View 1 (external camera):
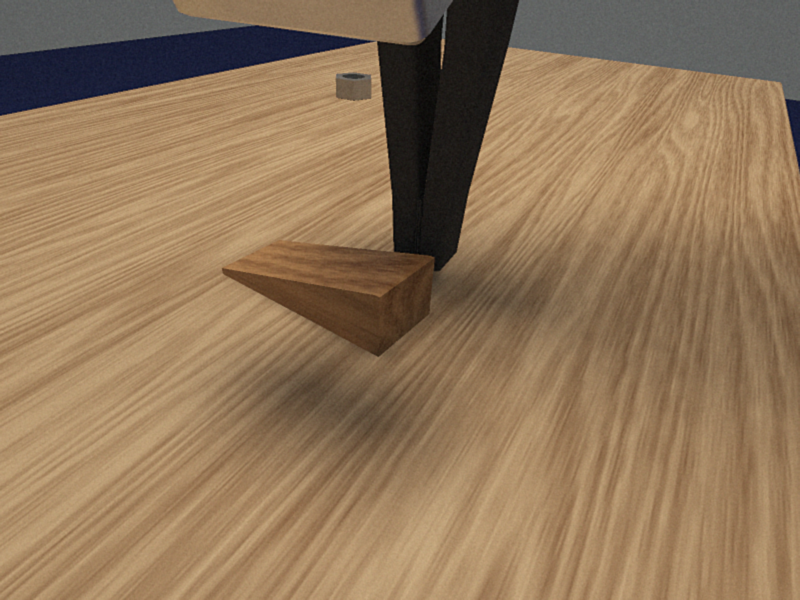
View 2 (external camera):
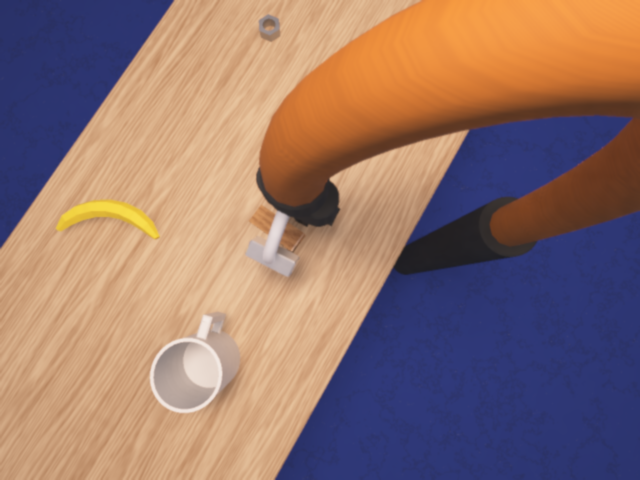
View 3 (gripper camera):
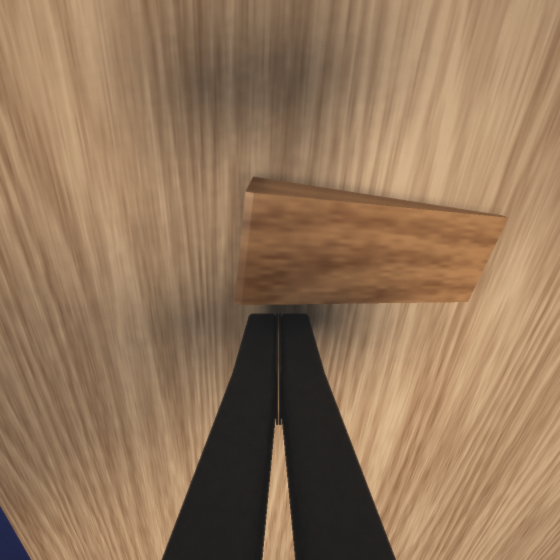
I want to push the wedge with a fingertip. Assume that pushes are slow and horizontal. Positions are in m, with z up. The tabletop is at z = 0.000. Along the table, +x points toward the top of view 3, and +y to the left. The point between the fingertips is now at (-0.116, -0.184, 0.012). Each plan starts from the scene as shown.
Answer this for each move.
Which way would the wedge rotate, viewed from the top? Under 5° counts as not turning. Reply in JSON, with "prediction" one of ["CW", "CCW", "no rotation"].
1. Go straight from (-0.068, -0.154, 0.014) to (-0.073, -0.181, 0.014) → {"prediction": "no rotation"}
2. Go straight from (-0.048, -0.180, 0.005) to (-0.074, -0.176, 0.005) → {"prediction": "CCW"}
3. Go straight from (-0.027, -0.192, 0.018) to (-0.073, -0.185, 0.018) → {"prediction": "CCW"}
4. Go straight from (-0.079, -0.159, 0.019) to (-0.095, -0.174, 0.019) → {"prediction": "CCW"}
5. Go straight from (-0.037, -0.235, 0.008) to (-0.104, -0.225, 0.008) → {"prediction": "CW"}
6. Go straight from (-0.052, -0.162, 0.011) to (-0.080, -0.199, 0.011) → {"prediction": "no rotation"}
